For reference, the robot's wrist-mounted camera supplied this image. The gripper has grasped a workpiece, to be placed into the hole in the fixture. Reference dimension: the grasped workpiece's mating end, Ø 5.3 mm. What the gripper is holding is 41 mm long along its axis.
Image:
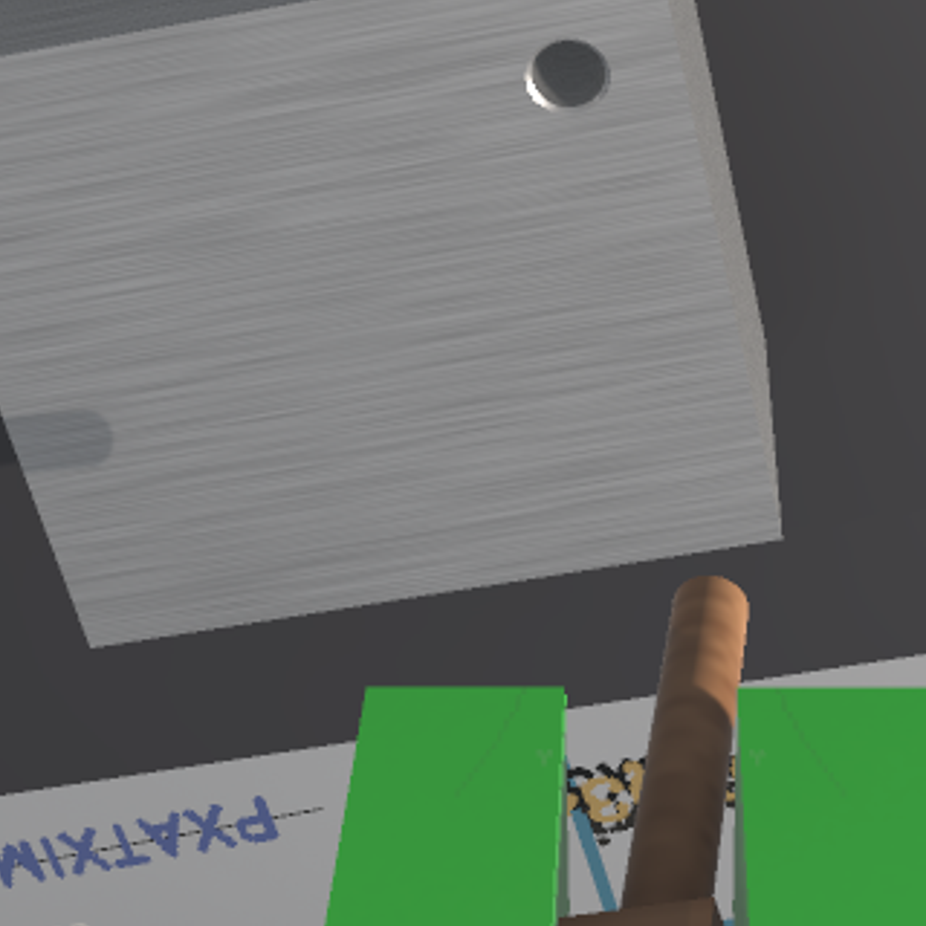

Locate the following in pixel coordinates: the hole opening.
[568, 76]
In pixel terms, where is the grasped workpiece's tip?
[710, 606]
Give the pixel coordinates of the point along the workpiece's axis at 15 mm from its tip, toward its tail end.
[688, 758]
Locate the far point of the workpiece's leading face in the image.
[709, 637]
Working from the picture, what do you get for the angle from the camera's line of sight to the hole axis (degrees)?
27°
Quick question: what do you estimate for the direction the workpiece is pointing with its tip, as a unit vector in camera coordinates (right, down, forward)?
[0.12, -0.35, 0.93]
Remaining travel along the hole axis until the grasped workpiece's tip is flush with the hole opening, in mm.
29 mm
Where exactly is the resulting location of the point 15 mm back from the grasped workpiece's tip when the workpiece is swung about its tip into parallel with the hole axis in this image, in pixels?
[716, 767]
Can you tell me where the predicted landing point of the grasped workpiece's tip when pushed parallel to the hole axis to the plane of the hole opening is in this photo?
[701, 365]
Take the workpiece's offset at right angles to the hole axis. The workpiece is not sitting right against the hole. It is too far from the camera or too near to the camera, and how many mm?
Too far from the camera, by 27 mm.
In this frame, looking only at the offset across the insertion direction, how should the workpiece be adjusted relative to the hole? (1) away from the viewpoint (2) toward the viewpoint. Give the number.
2
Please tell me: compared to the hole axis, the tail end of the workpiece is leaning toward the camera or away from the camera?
Toward
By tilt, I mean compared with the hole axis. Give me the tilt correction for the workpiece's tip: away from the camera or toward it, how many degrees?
Toward the camera, 2°
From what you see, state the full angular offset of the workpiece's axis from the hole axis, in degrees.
7°
